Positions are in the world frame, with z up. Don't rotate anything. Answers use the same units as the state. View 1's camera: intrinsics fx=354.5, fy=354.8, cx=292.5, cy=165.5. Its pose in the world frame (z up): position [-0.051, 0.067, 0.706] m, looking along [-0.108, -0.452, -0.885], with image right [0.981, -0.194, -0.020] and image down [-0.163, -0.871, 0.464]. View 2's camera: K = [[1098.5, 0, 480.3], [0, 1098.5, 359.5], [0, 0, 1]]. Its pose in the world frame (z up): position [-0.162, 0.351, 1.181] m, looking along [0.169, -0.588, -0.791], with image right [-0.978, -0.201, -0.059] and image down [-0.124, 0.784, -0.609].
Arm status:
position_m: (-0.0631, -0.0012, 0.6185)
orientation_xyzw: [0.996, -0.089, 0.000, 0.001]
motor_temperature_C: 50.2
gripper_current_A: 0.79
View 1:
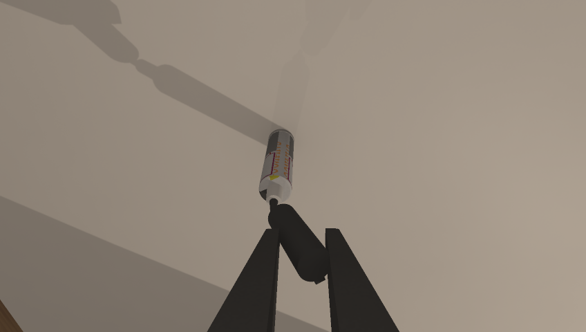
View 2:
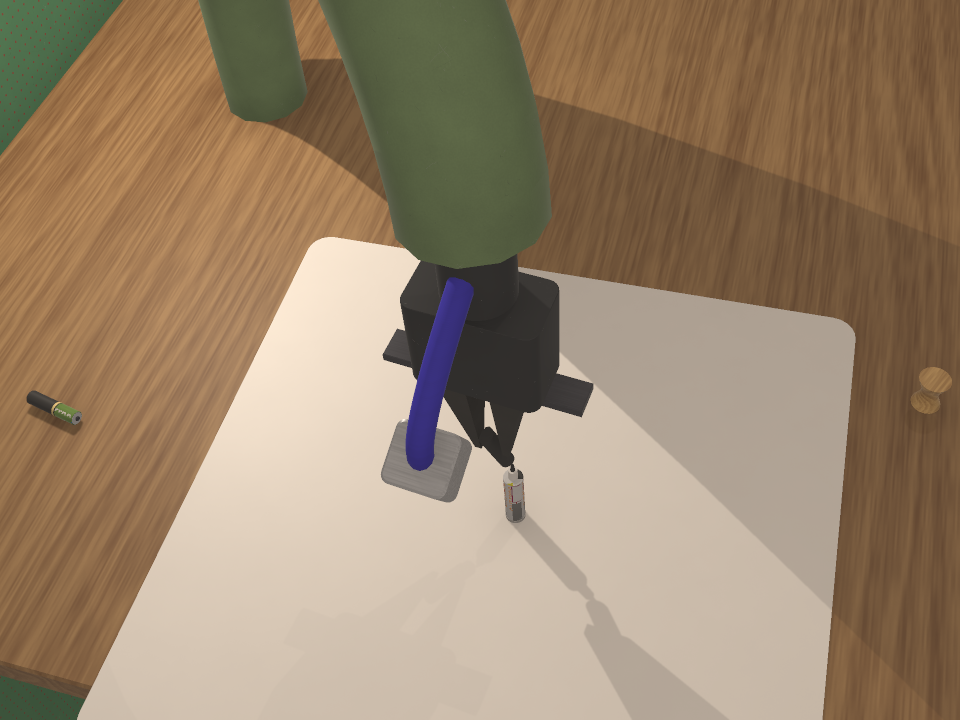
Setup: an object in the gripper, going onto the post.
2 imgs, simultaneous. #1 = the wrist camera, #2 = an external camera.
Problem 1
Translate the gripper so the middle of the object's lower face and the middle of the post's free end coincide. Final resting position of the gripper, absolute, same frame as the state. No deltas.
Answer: (-0.0664, -0.0003, 0.6149)
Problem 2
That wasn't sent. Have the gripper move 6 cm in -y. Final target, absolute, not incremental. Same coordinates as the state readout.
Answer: (-0.0631, -0.0612, 0.6185)
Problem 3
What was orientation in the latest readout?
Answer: [0.996, -0.089, 0.000, 0.001]
